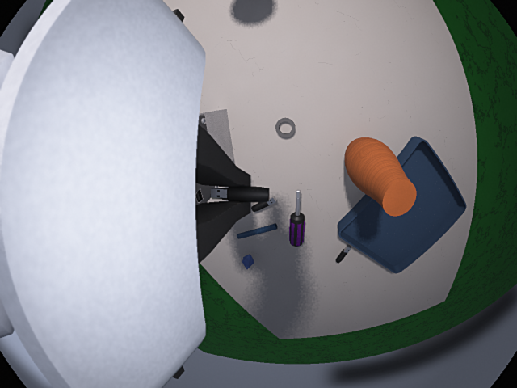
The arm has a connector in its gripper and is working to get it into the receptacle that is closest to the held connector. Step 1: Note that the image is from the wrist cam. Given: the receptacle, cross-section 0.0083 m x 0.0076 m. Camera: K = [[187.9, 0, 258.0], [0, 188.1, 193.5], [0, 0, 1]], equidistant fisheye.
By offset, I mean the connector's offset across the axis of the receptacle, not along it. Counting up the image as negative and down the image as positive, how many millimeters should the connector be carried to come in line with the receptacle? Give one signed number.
+2.3 mm

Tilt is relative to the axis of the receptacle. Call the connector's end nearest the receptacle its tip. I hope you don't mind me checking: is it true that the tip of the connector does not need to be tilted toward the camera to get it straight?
Yes

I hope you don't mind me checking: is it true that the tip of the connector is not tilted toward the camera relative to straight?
No

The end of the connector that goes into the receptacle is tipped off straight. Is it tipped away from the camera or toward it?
toward
